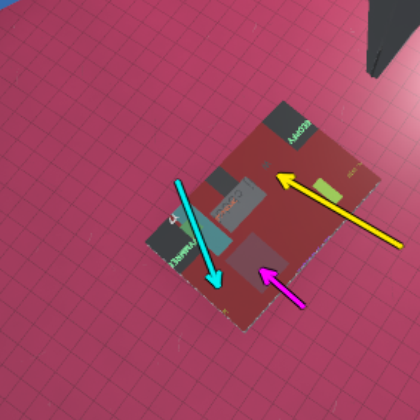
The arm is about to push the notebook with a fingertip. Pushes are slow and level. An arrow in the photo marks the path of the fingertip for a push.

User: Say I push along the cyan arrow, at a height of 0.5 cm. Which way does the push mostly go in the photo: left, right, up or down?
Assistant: down

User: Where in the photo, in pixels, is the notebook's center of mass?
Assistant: (264, 213)

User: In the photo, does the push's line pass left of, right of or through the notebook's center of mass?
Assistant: Left of it

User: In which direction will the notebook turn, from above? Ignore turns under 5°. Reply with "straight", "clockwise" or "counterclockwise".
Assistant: counterclockwise
